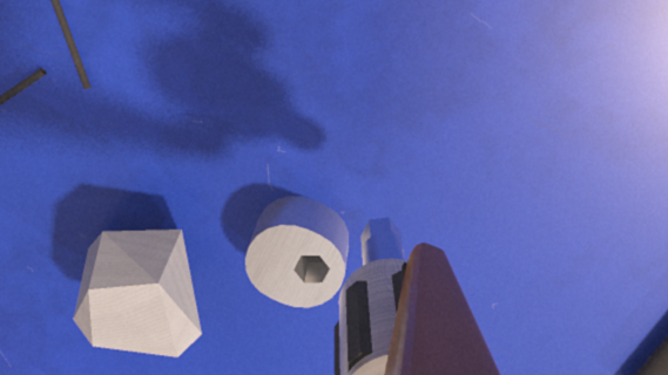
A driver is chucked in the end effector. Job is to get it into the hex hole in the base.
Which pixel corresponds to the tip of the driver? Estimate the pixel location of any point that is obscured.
(380, 233)

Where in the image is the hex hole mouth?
(311, 269)

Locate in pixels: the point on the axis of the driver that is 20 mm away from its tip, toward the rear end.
(385, 272)

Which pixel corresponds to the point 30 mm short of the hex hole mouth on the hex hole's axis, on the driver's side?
(299, 330)

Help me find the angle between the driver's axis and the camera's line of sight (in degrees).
26

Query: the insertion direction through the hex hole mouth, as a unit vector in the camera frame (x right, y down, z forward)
[0.03, -0.53, 0.85]

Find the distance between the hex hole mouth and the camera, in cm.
23.6 cm

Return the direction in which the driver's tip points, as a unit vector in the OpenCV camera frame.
[-0.05, -0.50, 0.86]

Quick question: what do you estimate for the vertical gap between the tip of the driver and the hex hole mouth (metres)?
0.0210

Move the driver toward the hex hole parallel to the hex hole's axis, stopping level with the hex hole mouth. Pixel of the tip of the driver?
(383, 195)

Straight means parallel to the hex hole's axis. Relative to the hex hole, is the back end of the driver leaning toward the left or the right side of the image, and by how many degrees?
Toward the right side, 5 degrees

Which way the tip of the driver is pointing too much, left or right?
It points too much to the left.

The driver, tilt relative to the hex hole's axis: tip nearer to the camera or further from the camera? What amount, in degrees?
3° further

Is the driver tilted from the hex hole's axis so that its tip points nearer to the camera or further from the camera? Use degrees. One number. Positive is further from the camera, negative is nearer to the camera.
+3

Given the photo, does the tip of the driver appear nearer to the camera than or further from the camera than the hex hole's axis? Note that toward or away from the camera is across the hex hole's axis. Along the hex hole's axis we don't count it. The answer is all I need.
Nearer

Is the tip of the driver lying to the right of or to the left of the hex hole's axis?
Right

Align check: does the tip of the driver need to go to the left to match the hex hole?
Yes
